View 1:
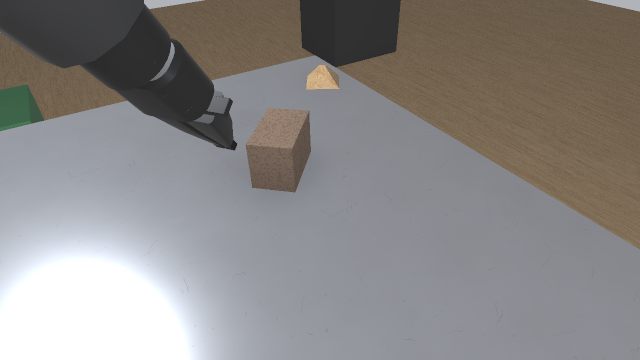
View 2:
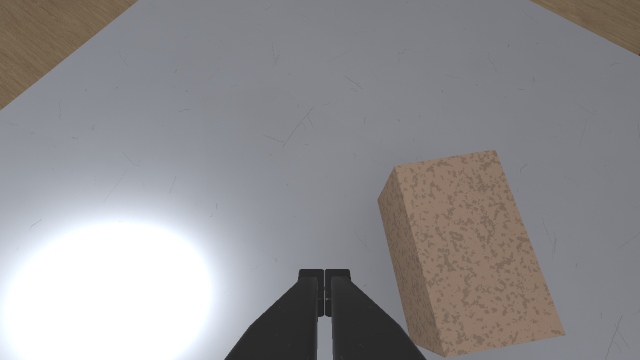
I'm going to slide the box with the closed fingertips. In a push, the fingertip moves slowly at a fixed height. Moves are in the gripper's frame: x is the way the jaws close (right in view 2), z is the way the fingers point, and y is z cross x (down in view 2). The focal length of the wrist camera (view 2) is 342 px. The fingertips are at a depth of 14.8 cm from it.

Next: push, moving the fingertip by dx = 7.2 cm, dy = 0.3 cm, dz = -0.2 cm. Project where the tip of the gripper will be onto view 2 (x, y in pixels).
(492, 283)

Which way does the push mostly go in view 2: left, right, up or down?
right

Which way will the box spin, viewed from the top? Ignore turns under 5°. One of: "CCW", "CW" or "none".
CCW

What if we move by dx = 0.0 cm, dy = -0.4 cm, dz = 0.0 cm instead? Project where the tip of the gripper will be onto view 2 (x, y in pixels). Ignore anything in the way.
(324, 268)

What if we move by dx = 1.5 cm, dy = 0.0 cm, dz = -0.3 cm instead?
(358, 280)
